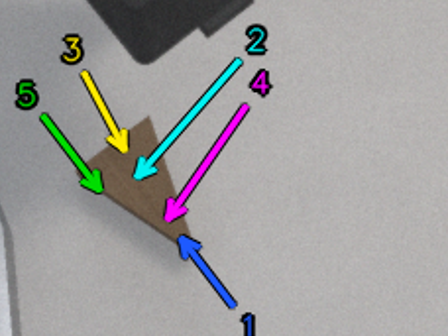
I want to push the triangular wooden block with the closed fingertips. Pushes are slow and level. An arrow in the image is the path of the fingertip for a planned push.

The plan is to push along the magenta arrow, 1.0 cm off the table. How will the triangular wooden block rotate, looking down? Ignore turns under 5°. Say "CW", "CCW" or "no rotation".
CW
